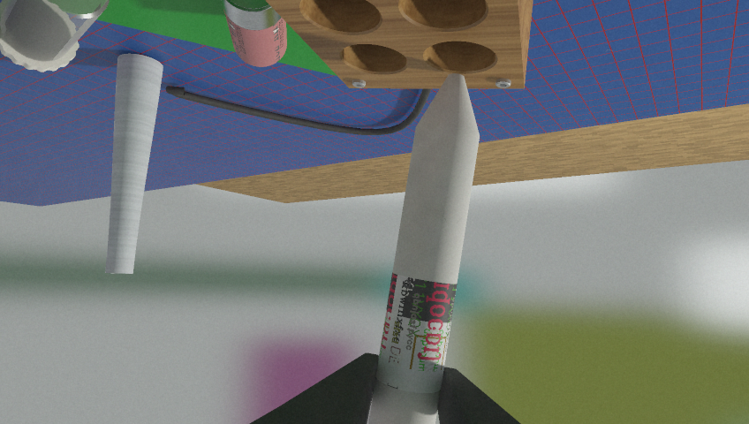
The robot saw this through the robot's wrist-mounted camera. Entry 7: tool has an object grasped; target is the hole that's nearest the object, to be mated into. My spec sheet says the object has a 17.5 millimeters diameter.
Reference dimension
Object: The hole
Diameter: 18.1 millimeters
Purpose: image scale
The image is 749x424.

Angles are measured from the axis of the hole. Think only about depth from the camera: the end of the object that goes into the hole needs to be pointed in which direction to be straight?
Away from the camera

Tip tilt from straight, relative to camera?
4° toward the camera.

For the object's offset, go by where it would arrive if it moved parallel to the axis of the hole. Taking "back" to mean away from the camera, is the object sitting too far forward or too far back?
too far back

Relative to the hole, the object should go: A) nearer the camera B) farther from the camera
A

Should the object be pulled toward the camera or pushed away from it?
pulled

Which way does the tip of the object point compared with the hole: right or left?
Right

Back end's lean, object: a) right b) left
b

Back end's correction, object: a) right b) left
a
